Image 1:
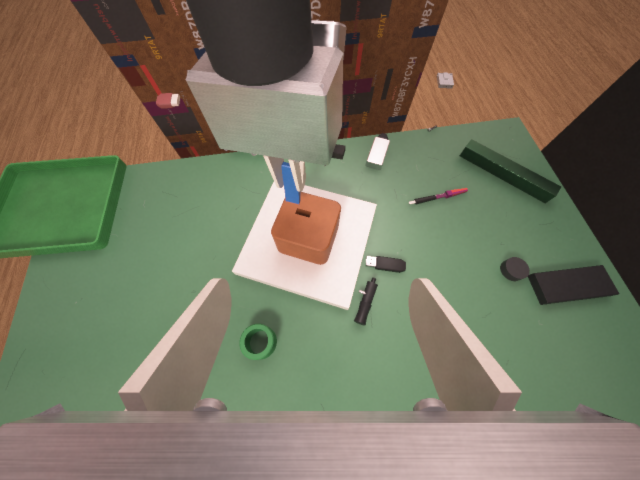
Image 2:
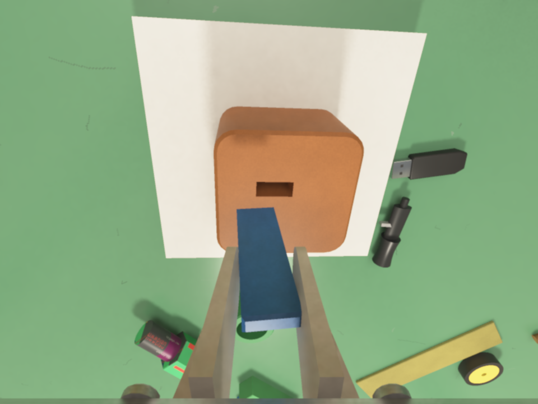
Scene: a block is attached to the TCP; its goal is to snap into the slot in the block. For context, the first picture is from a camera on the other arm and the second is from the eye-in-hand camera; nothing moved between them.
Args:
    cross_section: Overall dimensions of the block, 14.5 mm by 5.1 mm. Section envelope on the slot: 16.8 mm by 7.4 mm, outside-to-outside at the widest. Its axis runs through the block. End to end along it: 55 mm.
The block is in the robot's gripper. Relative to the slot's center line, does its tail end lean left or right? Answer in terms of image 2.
Right
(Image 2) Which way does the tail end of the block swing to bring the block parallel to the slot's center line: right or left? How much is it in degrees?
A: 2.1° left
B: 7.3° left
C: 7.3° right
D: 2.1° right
A
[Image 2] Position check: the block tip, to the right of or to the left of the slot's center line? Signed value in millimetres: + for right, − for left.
-9.6
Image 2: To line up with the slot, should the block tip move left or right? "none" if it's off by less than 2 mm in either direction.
Right
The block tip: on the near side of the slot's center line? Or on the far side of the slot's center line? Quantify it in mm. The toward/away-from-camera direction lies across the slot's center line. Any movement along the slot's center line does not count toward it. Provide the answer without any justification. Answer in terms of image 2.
Near side, 1.4 mm
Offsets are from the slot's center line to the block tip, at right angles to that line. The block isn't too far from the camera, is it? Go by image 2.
No, it isn't.
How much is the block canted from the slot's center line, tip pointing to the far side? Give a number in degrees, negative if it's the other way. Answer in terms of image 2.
2.4
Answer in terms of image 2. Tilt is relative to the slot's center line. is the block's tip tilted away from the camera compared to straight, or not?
yes
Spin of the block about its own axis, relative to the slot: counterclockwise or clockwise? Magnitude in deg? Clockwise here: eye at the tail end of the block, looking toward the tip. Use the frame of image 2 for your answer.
Counterclockwise, 2.7°
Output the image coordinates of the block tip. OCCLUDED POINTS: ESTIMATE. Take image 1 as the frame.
[293, 201]
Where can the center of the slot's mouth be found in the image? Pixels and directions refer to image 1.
[303, 212]
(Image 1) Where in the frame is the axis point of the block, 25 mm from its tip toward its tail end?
[291, 186]
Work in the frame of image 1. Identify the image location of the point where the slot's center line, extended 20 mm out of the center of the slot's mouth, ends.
[302, 203]
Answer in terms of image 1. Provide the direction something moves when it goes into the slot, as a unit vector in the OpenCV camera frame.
[0.00, 0.40, 0.91]
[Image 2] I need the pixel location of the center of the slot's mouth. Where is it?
[274, 189]
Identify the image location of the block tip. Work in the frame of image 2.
[255, 212]
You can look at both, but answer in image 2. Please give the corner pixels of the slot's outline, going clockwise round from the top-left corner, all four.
[256, 181], [293, 182], [292, 196], [255, 196]
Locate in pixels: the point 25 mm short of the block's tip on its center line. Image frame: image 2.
[261, 249]
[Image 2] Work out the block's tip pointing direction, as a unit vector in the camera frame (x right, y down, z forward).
[-0.11, -0.45, 0.89]
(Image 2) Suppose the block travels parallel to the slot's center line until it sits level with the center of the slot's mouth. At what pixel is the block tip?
[253, 190]
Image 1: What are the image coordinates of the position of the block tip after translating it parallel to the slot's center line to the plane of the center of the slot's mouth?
[294, 210]
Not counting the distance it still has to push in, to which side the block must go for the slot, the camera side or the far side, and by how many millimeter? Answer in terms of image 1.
To the camera side, 4.0 mm.
